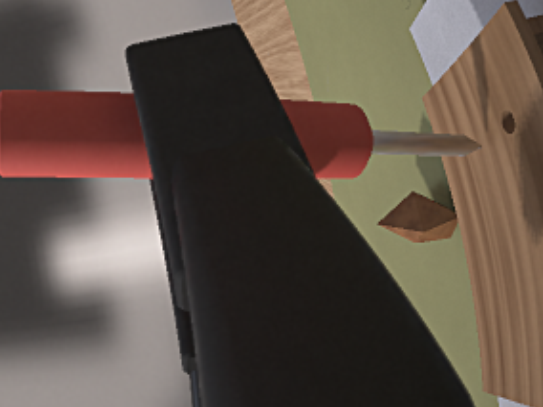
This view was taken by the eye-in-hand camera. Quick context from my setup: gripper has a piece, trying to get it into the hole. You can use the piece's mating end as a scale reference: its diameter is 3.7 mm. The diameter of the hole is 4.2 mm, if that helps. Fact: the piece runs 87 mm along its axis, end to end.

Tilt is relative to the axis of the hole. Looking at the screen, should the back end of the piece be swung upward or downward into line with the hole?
downward
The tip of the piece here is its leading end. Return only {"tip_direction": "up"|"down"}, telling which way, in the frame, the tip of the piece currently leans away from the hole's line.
{"tip_direction": "down"}
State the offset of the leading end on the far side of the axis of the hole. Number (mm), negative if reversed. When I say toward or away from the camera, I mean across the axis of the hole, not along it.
8.3
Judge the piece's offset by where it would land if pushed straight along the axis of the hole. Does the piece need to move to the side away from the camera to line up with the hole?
No
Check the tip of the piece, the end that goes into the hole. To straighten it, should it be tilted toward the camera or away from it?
Toward the camera
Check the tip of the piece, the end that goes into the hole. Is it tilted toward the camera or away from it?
Away from it
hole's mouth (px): (508, 122)
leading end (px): (480, 146)
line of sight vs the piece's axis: 39 degrees
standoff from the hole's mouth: 2.0 mm
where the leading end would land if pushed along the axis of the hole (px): (488, 143)
